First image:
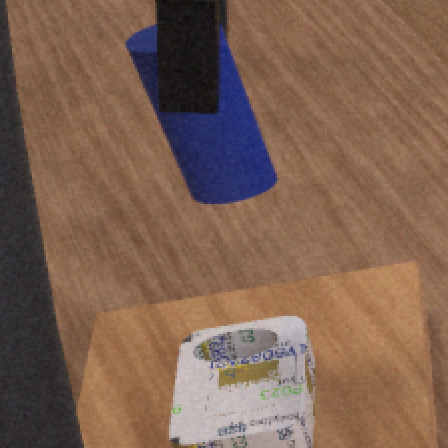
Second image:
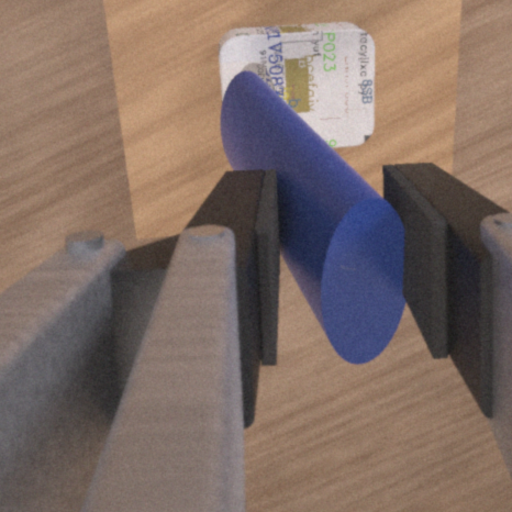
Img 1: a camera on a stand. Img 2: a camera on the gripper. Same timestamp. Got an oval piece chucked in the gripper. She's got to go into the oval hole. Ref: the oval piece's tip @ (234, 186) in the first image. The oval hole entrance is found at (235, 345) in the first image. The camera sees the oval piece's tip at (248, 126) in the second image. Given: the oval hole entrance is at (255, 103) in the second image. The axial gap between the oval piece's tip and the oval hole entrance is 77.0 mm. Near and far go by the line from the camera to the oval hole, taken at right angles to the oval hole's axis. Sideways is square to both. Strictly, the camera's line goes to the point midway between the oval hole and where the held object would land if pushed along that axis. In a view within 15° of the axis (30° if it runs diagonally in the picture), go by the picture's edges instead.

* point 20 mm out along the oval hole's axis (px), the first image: (225, 310)
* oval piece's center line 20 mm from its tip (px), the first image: (221, 153)
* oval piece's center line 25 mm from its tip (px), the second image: (271, 157)
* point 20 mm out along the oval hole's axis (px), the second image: (259, 116)
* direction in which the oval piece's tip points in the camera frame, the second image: [-0.31, -0.33, 0.89]
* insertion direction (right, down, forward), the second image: [-0.14, -0.31, 0.94]
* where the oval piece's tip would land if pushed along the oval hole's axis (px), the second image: (235, 69)
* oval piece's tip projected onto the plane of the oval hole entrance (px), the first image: (273, 326)
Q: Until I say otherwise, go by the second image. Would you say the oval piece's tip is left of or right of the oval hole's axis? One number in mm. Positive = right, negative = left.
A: -5
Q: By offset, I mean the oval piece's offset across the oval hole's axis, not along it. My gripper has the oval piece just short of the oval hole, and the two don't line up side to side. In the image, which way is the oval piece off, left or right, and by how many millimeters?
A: Left, 5 mm
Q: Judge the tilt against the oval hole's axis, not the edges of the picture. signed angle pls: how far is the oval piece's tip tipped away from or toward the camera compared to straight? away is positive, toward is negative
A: -4°
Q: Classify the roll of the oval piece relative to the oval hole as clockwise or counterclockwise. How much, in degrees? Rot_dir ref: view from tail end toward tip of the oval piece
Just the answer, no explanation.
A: 0 deg
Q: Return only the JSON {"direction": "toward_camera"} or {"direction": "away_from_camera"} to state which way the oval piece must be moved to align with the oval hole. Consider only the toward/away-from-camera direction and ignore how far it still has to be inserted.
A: {"direction": "away_from_camera"}
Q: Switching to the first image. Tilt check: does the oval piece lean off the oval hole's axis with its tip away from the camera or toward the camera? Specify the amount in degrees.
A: away, 10 deg
